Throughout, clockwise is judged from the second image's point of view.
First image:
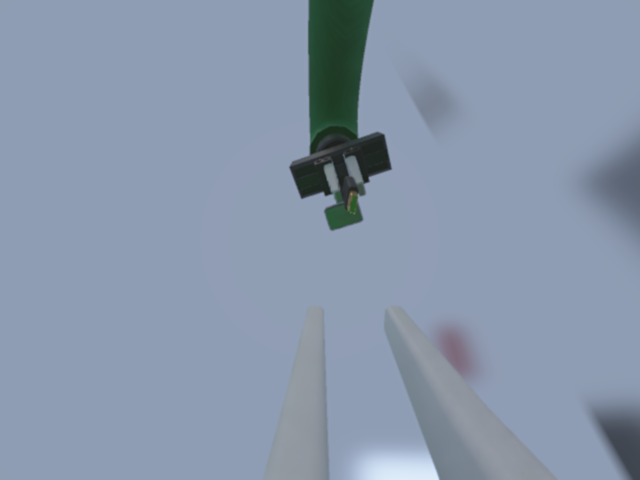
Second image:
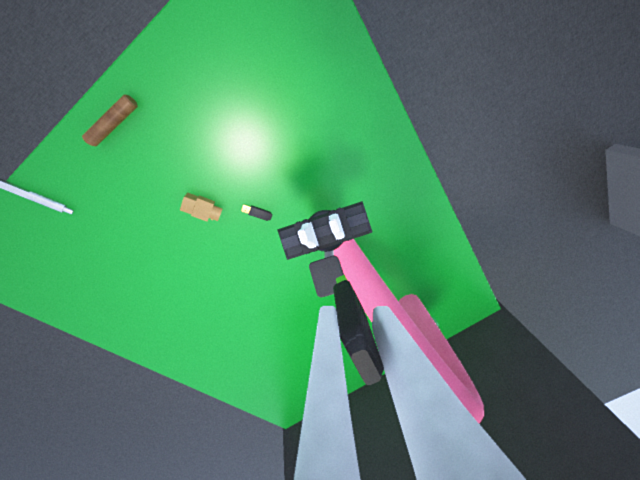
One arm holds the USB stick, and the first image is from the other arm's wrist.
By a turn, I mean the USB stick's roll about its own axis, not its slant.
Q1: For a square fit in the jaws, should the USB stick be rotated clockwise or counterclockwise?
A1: clockwise
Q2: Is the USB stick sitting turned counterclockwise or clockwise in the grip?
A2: counterclockwise
